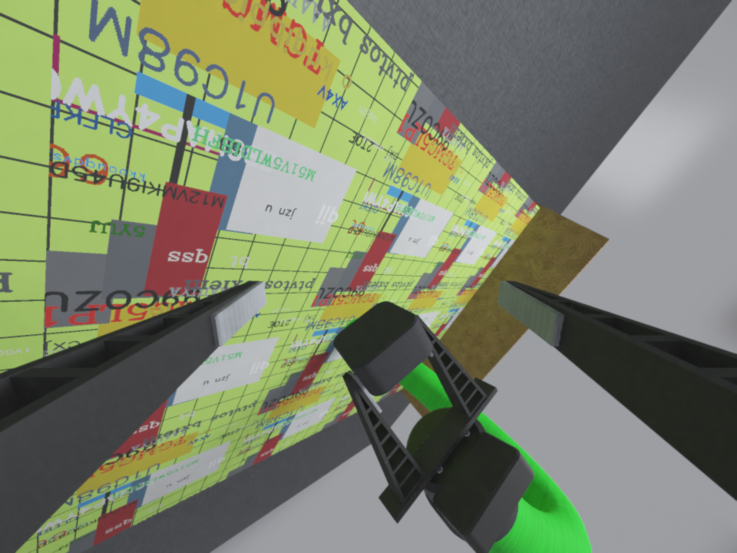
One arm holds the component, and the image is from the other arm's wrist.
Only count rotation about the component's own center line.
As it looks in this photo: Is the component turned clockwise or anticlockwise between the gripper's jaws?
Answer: Clockwise
